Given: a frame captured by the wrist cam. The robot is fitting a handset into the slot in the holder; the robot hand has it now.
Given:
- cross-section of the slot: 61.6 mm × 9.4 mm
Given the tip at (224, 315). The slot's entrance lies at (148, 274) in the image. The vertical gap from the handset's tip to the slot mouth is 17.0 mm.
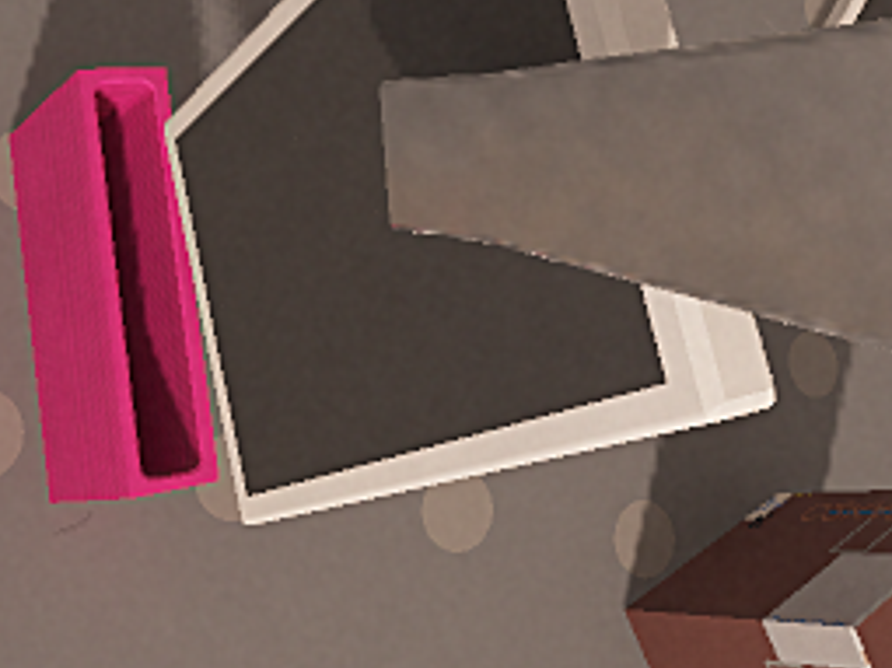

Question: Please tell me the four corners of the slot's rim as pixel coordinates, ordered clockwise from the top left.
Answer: (94, 83), (153, 81), (203, 468), (143, 480)
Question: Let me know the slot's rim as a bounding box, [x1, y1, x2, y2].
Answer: [94, 81, 203, 480]
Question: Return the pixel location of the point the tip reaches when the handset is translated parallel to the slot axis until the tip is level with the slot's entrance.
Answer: (184, 329)
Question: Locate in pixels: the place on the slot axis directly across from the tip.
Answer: (185, 256)
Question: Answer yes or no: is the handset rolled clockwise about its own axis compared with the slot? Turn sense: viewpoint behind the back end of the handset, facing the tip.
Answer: No
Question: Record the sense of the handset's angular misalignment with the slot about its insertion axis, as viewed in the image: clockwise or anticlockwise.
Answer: anticlockwise
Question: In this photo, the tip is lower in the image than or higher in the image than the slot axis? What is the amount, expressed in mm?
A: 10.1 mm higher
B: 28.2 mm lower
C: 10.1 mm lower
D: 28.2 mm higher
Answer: C
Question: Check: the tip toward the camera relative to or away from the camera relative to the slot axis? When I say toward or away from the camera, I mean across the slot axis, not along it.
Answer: Away
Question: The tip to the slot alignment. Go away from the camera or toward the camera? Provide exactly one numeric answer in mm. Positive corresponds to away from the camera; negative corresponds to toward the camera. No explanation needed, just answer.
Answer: -2.1
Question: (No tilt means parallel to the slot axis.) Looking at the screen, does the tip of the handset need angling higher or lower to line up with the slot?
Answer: Higher
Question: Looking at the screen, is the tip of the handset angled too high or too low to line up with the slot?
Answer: Too low
